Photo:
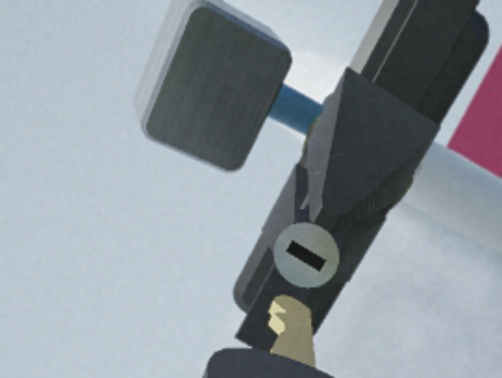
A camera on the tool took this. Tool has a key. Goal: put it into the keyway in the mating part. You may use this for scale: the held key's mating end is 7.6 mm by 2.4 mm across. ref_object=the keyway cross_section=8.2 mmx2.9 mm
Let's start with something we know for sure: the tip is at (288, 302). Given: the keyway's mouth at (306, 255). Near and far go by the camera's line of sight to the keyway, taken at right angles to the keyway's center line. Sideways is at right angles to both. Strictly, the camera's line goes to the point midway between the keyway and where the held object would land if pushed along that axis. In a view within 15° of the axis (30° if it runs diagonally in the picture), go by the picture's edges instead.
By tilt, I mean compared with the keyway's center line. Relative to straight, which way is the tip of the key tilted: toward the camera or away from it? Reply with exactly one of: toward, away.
away
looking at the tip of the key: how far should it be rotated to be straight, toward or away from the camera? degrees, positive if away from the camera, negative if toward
-9°
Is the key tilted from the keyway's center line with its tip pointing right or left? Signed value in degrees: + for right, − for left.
-9
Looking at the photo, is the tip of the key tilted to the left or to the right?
To the left.
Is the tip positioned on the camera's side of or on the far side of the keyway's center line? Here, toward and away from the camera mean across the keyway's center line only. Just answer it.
far side
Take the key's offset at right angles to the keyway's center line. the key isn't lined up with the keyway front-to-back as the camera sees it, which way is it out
back, away from the camera
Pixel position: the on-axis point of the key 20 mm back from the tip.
(290, 339)
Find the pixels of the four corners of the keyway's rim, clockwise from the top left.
(292, 239), (326, 260), (320, 272), (285, 251)
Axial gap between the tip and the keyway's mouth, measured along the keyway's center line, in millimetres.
11.7 mm
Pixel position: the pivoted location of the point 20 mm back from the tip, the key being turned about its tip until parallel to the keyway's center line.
(266, 344)
